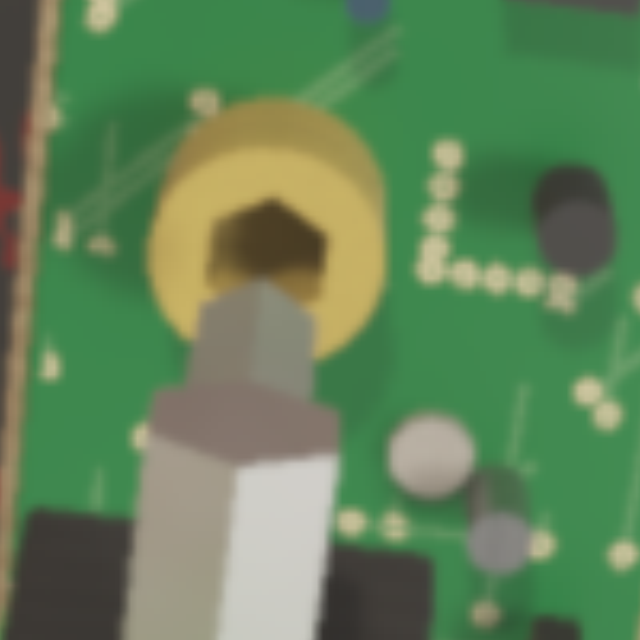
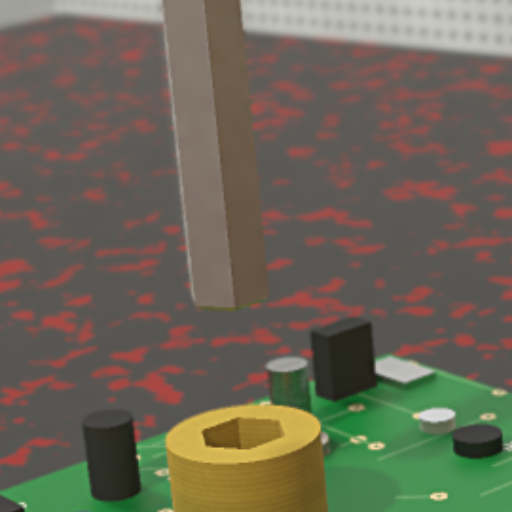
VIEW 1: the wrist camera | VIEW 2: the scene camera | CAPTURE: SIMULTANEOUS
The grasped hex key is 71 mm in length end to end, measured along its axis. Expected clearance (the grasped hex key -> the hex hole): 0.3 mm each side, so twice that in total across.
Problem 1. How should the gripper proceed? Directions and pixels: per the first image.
It's lined up and straight, so guide it straight in.

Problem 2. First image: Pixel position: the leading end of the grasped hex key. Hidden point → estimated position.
[254, 338]

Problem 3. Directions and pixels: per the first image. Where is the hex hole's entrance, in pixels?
[266, 259]

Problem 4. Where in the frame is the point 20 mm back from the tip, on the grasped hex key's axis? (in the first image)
[239, 469]

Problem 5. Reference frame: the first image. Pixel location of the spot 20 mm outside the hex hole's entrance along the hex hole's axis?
[253, 371]

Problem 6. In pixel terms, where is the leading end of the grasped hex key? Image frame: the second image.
[230, 299]

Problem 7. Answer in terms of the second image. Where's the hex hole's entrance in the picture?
[242, 433]

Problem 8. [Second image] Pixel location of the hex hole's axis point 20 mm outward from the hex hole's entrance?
[223, 245]

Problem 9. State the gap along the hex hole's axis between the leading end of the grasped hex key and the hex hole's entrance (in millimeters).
14.3 mm

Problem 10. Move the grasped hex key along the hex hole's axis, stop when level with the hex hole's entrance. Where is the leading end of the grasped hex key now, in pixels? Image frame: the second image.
[244, 433]

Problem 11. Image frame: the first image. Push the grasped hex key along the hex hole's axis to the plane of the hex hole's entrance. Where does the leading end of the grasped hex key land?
[264, 260]
